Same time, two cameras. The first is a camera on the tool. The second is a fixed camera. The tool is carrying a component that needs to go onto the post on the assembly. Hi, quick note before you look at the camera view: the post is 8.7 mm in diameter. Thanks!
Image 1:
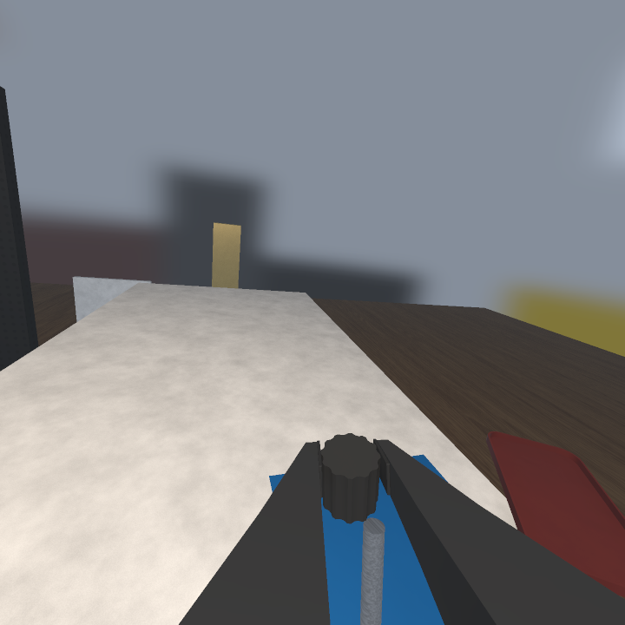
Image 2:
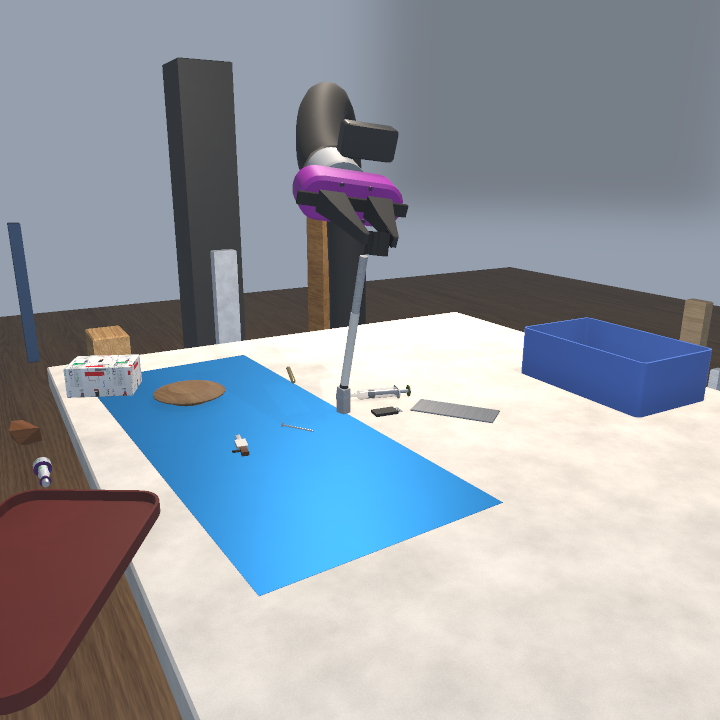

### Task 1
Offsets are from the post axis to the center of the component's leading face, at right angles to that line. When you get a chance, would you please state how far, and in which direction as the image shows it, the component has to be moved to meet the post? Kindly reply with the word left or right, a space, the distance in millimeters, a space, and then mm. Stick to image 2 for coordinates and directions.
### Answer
left 12.0 mm

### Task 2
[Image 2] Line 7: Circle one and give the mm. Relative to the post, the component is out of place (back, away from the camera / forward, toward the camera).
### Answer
Forward, toward the camera, 7.3 mm

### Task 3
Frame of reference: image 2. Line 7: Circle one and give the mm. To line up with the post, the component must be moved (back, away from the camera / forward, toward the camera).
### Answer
Back, away from the camera, 7.3 mm

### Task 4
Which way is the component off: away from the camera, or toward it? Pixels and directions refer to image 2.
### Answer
toward

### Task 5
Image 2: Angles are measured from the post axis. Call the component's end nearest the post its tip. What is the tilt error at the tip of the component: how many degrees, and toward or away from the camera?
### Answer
14.2° toward the camera

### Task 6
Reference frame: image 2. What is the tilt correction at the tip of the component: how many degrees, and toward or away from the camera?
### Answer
14.2° away from the camera

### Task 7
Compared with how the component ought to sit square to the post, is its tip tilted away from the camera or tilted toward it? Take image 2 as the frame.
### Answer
Toward it

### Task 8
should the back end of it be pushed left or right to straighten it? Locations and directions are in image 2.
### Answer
right

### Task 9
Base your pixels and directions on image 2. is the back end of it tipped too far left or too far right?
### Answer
left

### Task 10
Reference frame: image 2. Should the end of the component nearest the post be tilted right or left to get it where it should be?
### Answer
left
